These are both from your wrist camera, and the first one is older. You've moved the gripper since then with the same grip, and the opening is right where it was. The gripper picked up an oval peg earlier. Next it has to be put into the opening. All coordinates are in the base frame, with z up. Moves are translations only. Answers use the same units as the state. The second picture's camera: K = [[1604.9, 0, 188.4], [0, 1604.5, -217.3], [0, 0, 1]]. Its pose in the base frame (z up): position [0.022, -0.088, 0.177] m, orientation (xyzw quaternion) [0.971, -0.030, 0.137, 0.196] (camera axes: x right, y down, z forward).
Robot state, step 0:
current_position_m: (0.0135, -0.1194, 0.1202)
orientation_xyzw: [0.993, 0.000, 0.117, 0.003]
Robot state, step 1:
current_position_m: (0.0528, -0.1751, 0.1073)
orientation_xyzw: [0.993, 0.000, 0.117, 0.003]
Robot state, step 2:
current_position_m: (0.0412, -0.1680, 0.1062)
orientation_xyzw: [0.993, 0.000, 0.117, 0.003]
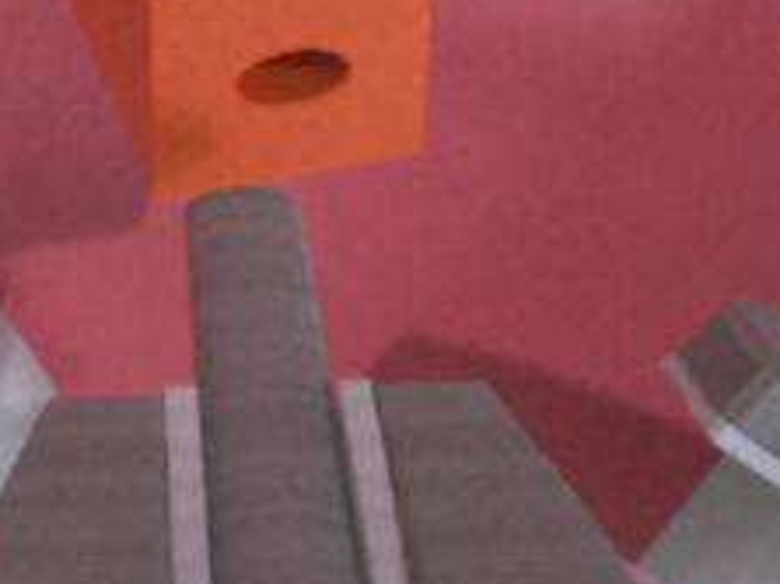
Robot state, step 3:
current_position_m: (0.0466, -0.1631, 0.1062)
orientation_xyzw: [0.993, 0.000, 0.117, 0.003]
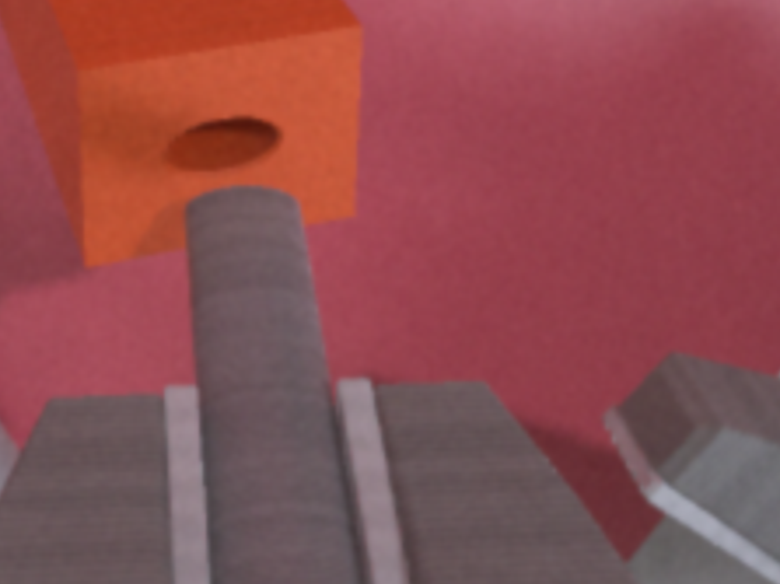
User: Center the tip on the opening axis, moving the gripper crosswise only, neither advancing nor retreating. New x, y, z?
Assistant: (0.0467, -0.1610, 0.1062)
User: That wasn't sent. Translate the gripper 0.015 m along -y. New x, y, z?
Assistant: (0.0466, -0.1781, 0.1062)
